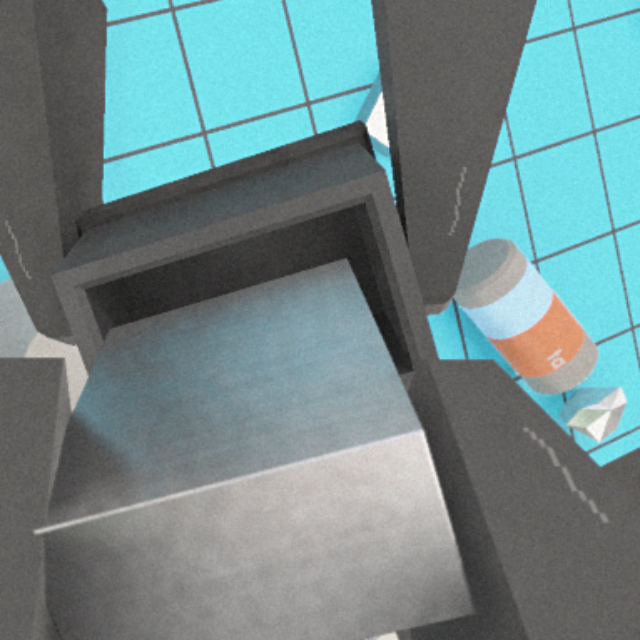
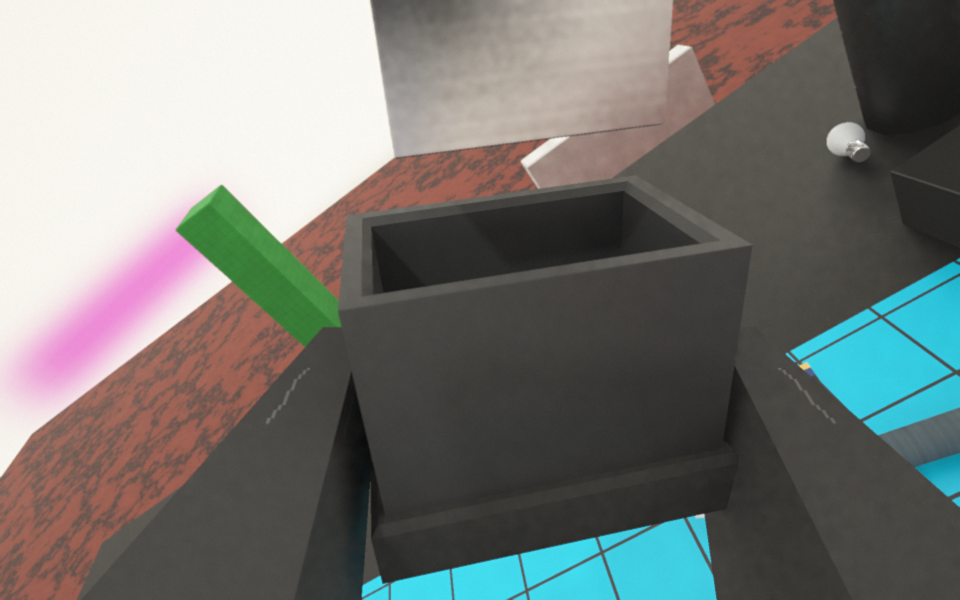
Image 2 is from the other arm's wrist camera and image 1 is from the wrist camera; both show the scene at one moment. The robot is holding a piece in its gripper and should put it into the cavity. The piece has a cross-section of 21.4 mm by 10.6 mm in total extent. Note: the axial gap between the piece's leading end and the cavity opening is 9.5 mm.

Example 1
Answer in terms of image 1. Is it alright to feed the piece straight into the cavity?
Yes. It's lined up and straight, so push it straight in.
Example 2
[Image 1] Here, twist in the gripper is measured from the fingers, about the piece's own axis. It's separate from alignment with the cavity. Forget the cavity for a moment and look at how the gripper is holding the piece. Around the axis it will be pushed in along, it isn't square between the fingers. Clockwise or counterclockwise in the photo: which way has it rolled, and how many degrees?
counterclockwise, 19 degrees
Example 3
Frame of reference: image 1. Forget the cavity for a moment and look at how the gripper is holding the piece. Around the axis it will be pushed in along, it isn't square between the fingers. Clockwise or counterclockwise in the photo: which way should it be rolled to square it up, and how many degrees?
clockwise, 19 degrees
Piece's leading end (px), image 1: [243, 349]
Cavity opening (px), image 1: [248, 332]
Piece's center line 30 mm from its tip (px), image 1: [243, 523]
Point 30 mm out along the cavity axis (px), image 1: [249, 471]
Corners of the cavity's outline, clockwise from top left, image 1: [83, 291], [366, 203], [415, 373], [140, 448]
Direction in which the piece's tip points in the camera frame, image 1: [0.11, -0.26, 0.96]
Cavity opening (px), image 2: [519, 228]
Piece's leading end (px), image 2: [517, 129]
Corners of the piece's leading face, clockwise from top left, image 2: [389, 133], [613, 105], [664, 124], [394, 159]
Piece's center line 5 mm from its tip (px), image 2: [514, 65]
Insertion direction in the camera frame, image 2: [0.09, 0.88, 0.47]
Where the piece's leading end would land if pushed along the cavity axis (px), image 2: [523, 233]
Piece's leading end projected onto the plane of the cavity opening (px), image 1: [243, 317]
